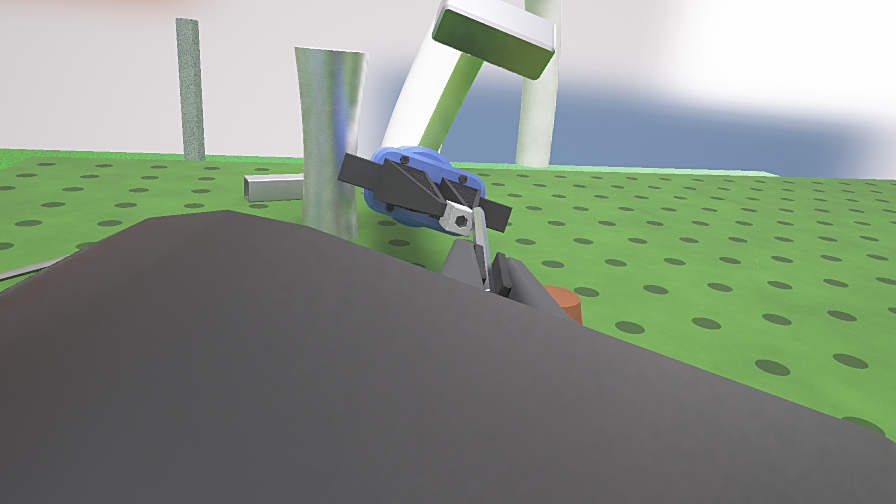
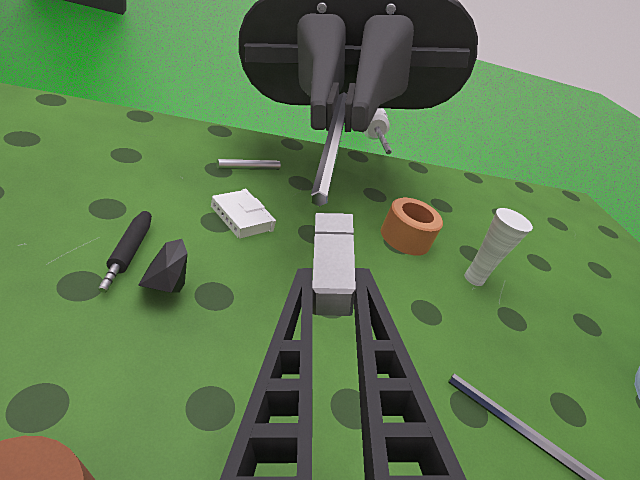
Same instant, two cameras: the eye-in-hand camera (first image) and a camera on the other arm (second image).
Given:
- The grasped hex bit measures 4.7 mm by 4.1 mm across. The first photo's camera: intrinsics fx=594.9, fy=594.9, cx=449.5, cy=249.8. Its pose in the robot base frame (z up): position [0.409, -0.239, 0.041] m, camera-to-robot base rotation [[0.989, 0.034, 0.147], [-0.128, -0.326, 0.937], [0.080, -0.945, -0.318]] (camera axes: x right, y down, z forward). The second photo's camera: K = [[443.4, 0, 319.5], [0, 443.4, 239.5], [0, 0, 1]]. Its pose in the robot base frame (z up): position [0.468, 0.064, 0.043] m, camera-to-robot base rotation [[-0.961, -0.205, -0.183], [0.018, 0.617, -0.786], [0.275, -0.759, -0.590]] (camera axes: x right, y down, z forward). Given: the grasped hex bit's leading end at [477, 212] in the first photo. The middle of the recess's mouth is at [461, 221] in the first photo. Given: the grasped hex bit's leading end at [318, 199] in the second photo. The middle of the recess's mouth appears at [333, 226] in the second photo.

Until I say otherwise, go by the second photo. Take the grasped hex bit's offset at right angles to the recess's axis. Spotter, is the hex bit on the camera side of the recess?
Yes
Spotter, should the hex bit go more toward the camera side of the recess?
No
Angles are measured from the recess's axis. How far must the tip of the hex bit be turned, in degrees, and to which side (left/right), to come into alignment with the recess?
6 degrees, right
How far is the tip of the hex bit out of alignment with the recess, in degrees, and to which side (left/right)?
6 degrees, left
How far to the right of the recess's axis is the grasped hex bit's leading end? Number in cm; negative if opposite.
-0.38
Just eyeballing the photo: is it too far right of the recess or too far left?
It's too far left.
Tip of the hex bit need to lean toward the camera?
No
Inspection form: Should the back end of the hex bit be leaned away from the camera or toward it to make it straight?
The back end should be leaned 11° toward the camera.
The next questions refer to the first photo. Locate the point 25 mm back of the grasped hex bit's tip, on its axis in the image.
[479, 232]
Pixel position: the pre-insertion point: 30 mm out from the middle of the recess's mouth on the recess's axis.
[475, 233]
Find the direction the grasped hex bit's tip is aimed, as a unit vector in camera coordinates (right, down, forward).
[0.02, -0.32, 0.95]
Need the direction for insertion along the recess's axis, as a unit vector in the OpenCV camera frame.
[-0.14, -0.18, 0.97]
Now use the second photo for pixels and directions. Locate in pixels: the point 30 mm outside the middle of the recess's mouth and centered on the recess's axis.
[333, 155]
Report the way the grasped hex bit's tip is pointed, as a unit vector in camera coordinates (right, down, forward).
[-0.12, 0.58, -0.81]
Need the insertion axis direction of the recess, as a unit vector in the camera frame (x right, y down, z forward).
[-0.02, 0.73, -0.69]
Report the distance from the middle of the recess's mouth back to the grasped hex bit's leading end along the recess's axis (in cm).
0.39 cm
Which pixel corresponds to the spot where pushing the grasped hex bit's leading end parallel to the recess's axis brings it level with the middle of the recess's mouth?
[318, 210]
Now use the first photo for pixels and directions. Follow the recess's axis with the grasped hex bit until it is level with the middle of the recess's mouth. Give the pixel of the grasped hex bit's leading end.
[475, 211]
